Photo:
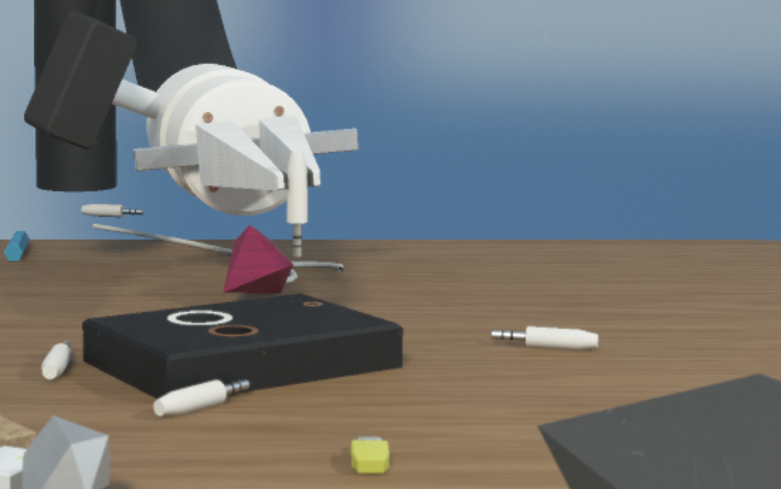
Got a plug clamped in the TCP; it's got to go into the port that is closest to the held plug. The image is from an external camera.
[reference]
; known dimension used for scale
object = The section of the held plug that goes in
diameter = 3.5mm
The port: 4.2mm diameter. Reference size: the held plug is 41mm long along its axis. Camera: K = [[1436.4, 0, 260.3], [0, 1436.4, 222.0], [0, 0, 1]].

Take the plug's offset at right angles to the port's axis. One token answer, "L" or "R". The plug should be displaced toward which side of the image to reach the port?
R
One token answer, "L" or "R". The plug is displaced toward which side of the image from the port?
L
